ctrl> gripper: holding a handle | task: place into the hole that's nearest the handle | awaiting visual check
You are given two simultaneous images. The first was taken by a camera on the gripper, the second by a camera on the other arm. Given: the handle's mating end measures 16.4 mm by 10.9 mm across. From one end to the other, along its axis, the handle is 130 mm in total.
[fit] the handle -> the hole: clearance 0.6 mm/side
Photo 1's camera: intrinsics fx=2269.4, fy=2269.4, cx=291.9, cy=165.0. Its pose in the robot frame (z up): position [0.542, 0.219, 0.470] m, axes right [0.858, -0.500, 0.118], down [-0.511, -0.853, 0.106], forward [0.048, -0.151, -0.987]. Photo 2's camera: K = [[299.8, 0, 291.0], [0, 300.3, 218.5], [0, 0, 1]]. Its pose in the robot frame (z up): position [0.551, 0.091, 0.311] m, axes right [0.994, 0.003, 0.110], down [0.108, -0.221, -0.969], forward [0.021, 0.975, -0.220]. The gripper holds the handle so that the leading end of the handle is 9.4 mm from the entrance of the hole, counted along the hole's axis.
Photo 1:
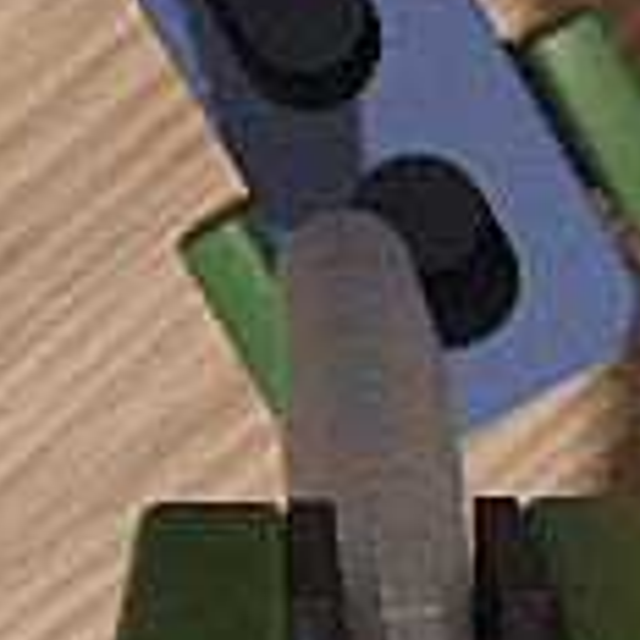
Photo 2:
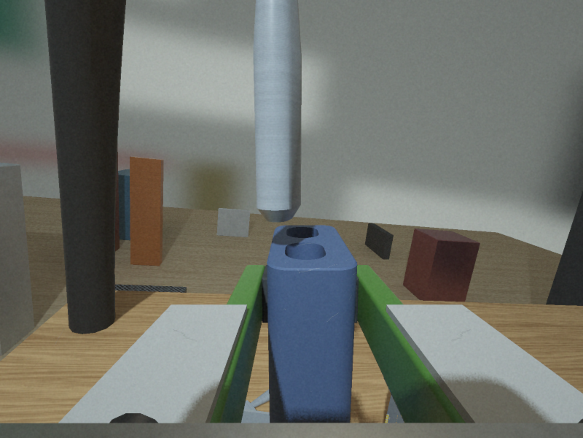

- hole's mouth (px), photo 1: [432, 252]
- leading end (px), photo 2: [279, 219]

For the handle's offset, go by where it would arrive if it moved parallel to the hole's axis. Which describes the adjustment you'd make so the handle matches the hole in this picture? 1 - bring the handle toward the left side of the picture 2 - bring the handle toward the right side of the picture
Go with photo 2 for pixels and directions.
2

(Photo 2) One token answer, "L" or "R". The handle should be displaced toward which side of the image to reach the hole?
R
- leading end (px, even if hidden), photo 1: [346, 301]
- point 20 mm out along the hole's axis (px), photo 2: [305, 184]

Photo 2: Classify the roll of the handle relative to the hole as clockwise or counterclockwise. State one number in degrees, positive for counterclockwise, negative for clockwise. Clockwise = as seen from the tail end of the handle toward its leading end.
-23

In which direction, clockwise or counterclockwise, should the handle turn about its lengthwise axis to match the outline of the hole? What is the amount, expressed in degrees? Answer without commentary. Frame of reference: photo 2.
23° counterclockwise
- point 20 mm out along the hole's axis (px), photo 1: [451, 298]

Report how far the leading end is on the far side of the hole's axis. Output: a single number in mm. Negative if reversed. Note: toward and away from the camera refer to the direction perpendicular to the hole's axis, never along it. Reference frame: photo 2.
1.8

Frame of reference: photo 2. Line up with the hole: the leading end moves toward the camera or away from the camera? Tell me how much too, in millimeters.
1.8 mm toward
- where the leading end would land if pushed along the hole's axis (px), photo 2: [279, 248]
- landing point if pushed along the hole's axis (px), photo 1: [343, 279]
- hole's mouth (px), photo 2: [304, 250]

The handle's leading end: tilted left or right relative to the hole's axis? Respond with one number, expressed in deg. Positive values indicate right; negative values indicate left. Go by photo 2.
0
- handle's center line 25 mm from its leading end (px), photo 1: [358, 372]
